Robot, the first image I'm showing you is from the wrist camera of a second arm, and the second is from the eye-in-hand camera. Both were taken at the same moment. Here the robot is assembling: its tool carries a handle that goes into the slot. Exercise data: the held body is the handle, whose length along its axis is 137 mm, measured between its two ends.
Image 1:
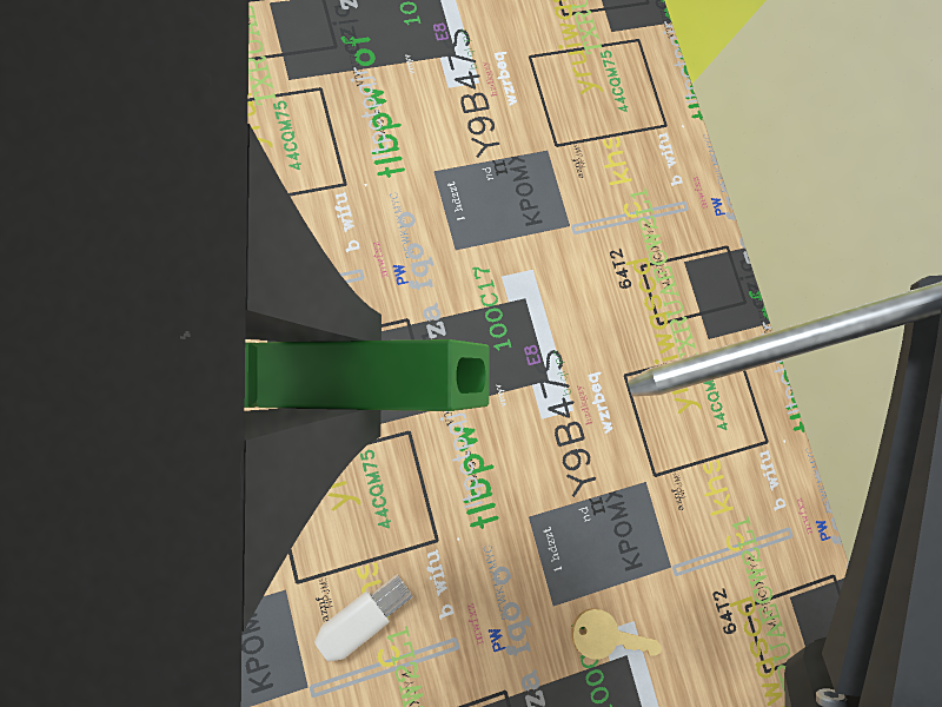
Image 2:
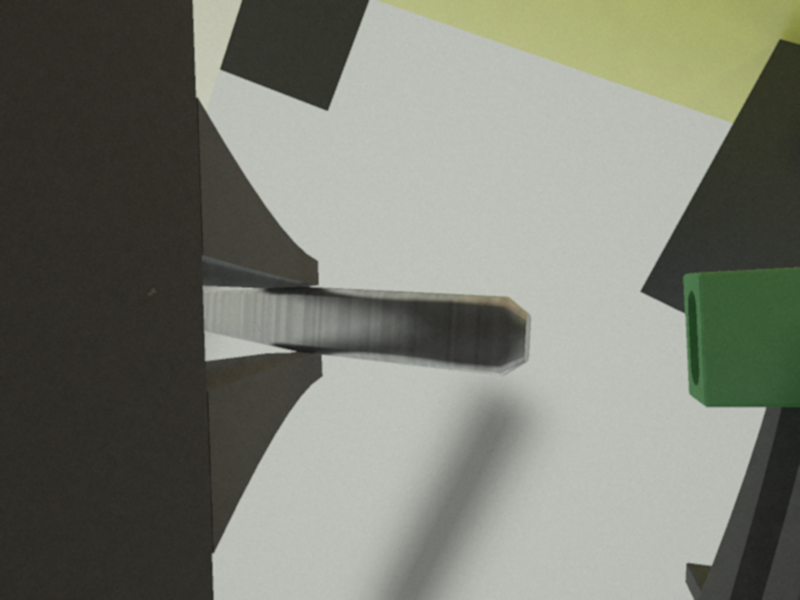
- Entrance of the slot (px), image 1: [471, 375]
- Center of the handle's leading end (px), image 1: [630, 388]
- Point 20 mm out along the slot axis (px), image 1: [587, 375]
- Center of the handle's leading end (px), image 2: [527, 338]
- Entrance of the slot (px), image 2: [693, 337]
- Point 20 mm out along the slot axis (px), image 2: [568, 341]
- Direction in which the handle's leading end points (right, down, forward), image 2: [0.86, 0.05, -0.50]
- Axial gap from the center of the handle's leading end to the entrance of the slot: 27 mm
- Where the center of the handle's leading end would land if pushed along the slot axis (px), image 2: [696, 332]
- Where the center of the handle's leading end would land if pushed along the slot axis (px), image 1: [473, 386]

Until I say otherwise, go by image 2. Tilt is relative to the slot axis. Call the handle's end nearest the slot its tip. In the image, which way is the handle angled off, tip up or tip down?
Tip down

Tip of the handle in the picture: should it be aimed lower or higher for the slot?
higher

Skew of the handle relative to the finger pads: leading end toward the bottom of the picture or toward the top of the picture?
Down

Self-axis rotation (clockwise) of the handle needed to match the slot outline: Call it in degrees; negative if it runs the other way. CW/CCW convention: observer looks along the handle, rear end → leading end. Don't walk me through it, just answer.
2.0

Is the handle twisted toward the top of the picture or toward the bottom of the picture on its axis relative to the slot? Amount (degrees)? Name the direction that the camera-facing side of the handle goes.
2.0° up

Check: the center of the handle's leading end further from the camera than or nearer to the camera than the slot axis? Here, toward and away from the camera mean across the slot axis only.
Nearer

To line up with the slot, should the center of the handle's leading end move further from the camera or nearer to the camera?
Further

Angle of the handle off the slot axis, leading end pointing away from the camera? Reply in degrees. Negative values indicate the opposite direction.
-16.6

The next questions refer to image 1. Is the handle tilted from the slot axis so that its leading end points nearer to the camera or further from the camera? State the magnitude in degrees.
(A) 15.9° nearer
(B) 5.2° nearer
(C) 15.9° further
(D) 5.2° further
B

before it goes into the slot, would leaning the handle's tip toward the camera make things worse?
yes
